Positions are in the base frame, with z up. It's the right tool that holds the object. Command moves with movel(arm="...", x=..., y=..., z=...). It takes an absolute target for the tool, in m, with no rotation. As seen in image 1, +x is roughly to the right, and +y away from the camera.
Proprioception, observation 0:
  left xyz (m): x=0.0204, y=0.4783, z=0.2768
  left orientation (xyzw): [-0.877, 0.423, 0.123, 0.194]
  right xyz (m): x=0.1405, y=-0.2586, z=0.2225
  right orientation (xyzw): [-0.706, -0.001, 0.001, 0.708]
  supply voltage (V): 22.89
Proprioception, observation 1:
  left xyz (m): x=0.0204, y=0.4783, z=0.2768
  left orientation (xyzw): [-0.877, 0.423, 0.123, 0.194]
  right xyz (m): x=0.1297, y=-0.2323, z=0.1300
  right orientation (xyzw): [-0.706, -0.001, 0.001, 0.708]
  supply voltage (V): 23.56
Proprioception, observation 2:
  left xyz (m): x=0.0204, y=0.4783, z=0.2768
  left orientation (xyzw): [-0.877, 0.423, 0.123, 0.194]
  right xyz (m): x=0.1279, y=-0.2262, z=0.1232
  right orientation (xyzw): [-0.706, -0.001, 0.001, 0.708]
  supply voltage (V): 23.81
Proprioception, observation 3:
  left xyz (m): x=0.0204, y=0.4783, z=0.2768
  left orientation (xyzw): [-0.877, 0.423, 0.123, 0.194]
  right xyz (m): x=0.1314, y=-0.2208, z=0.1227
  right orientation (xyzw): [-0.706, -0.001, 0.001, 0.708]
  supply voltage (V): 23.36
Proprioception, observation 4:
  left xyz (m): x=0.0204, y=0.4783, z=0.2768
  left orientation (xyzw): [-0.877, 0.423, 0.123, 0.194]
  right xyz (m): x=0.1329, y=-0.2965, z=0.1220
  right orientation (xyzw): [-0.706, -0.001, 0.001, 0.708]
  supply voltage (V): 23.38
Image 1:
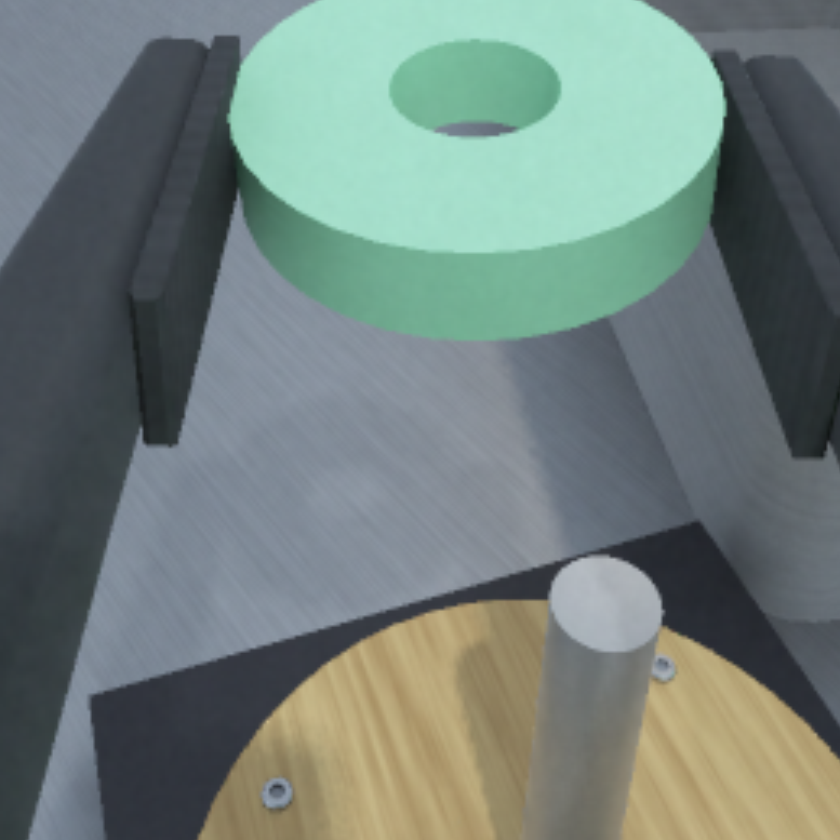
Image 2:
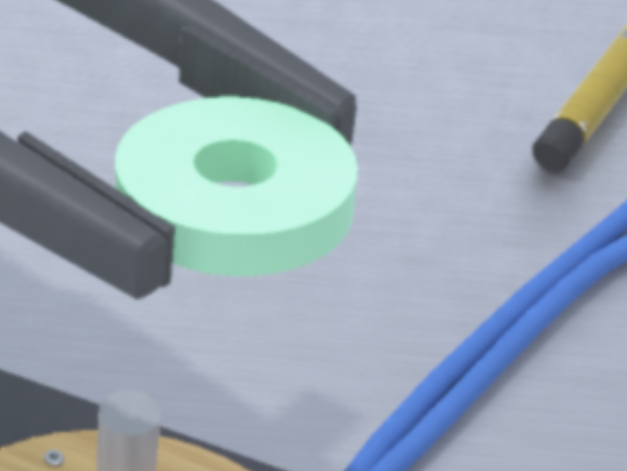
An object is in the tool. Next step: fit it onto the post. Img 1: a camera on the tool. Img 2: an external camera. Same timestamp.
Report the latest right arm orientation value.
[-0.706, -0.001, 0.001, 0.708]

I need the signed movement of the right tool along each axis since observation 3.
x=0.0015, y=-0.0757, z=-0.0007
